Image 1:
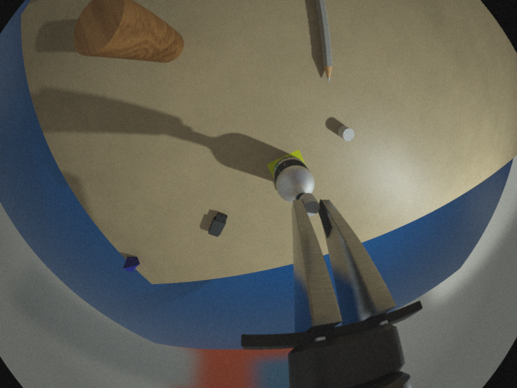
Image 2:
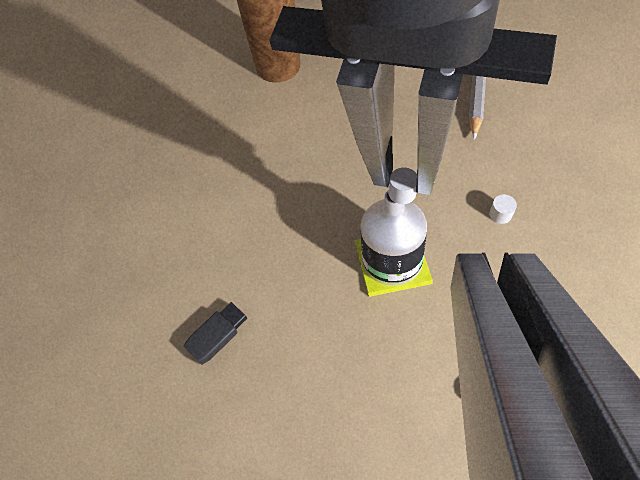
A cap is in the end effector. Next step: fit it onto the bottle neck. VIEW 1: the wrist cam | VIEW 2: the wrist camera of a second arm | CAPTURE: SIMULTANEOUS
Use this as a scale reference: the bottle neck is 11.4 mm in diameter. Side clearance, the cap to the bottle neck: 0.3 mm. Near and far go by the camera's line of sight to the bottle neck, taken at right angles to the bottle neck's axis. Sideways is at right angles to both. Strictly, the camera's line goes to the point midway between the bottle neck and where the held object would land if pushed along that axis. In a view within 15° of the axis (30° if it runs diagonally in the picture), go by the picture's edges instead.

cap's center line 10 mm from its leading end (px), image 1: [310, 206]
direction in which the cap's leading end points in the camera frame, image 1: [-0.03, -0.51, 0.86]
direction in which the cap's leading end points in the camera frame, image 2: [0.05, 0.50, 0.87]
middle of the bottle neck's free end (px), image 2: [394, 195]
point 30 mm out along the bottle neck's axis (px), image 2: [396, 159]
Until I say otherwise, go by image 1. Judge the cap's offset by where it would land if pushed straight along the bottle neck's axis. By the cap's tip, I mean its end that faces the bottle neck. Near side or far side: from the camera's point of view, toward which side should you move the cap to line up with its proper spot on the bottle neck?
Near side
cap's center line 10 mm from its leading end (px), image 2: [403, 182]
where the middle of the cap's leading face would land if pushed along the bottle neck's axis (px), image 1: [305, 198]
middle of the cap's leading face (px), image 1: [306, 200]
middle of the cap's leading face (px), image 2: [402, 193]
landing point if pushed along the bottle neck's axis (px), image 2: [402, 197]
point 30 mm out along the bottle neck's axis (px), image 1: [309, 217]
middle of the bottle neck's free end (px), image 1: [301, 198]
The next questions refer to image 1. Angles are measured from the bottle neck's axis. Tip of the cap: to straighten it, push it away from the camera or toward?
Away
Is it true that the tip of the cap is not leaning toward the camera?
No
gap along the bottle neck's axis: 3 mm
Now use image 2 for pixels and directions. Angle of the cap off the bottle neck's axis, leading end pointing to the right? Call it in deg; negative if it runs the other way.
-3
